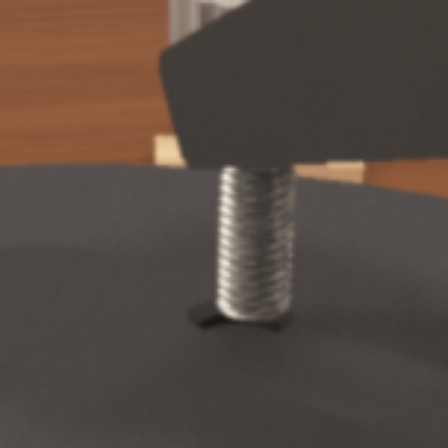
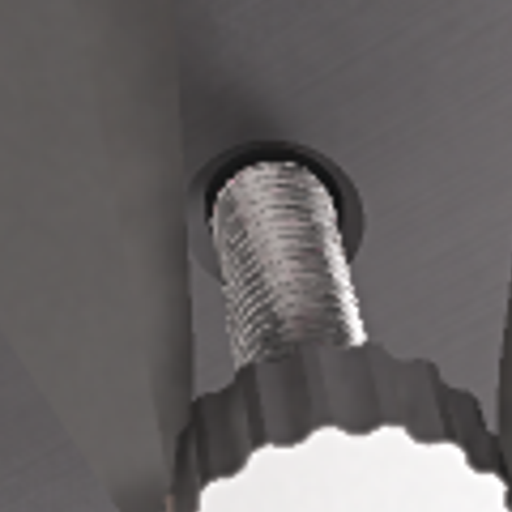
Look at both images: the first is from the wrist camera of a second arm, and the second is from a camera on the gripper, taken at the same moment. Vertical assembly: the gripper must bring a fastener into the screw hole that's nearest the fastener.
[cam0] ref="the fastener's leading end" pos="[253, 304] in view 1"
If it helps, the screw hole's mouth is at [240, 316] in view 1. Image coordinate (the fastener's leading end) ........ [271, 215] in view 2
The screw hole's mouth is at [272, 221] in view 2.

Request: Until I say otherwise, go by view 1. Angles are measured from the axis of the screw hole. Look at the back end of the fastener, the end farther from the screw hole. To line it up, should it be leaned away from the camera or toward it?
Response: Away

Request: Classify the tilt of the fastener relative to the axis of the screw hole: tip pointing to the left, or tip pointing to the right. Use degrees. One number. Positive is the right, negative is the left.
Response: 2

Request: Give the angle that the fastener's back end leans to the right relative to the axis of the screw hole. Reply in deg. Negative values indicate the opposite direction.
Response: -2

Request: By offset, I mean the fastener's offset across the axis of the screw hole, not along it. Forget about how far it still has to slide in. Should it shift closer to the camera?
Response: No

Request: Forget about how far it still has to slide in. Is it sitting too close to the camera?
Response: Yes
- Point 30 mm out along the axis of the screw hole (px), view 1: [254, 106]
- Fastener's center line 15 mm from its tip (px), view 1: [256, 208]
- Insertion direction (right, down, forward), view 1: [0.03, 0.89, 0.45]
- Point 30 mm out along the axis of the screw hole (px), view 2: [253, 457]
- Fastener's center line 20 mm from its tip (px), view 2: [298, 349]
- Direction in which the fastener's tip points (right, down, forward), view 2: [-0.11, -0.69, 0.72]
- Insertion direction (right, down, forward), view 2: [0.04, -0.75, 0.66]
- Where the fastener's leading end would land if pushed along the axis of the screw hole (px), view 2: [273, 198]
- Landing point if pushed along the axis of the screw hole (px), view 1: [252, 320]

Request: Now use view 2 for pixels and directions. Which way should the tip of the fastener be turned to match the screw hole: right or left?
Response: Right

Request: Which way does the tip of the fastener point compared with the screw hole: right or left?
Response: Left
